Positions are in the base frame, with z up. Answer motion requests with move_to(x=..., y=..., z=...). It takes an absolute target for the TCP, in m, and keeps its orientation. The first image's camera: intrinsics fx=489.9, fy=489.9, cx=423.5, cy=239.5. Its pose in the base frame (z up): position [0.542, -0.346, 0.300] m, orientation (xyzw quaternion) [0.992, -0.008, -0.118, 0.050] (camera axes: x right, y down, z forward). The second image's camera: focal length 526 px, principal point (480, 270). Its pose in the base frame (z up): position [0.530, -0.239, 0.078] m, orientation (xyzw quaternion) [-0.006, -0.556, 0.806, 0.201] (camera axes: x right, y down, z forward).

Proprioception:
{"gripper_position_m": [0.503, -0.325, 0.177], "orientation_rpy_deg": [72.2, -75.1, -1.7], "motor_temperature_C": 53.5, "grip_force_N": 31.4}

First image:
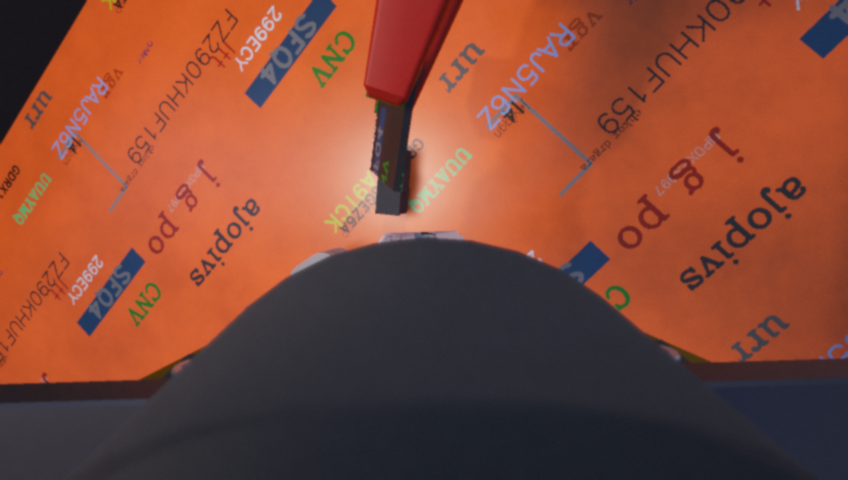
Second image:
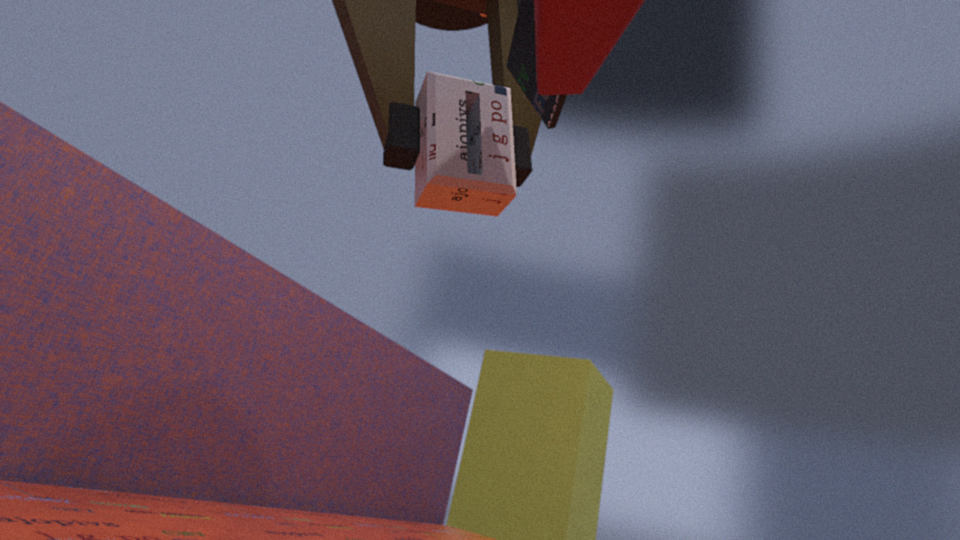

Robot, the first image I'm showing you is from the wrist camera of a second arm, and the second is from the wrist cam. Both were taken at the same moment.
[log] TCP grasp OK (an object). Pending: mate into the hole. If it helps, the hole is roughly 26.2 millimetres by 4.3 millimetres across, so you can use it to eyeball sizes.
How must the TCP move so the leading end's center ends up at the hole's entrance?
move_to(x=0.512, y=-0.341, z=0.172)
